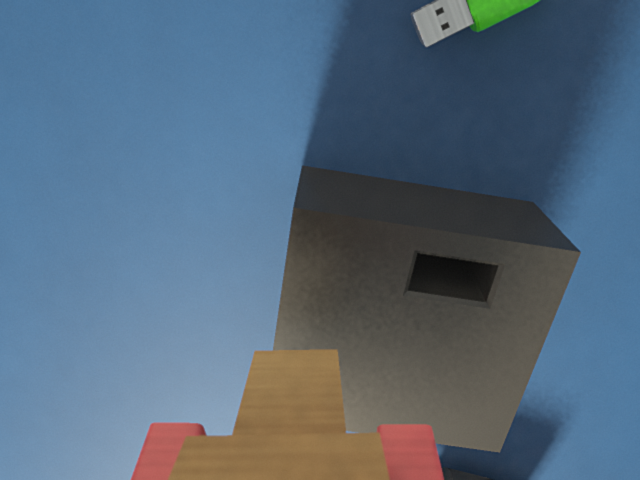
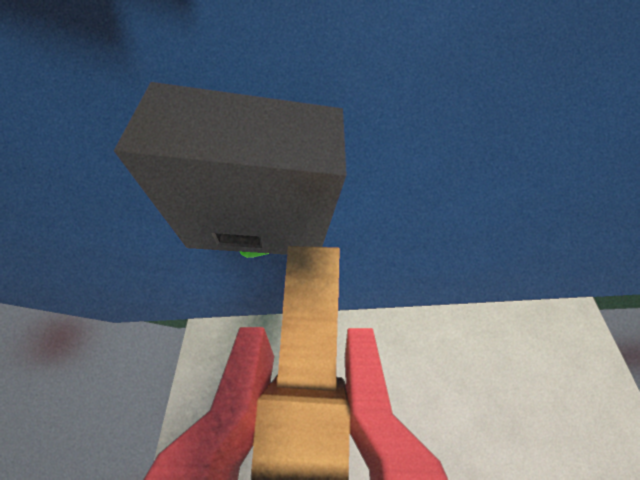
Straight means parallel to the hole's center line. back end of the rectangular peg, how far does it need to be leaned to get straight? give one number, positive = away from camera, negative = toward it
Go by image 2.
-13°
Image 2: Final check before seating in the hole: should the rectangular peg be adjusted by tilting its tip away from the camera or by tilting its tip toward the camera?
It should be adjusted by tilting its tip 13° away from the camera.
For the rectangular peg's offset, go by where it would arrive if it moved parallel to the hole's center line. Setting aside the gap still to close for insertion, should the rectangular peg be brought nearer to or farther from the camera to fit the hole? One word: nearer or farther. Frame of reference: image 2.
farther
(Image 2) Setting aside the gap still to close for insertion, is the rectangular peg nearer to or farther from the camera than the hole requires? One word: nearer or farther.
nearer
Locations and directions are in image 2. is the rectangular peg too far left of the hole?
no
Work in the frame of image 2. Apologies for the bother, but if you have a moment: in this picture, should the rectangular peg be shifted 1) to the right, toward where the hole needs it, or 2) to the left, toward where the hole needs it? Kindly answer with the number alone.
2
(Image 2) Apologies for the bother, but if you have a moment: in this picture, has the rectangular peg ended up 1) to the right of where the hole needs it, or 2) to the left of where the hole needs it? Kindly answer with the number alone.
1
